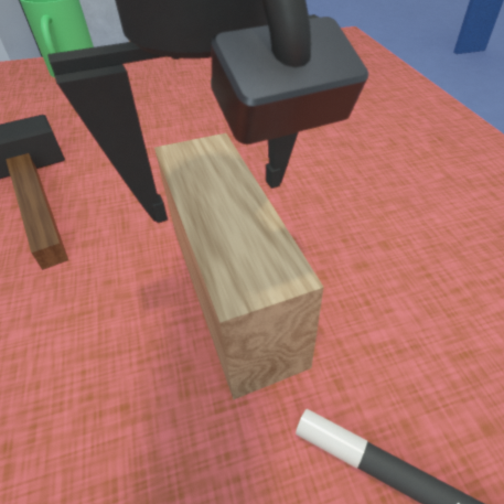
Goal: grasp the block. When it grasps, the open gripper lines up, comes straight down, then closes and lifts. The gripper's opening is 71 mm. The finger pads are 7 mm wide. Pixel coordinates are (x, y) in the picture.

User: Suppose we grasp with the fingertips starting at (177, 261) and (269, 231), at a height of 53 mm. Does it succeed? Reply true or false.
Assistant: true
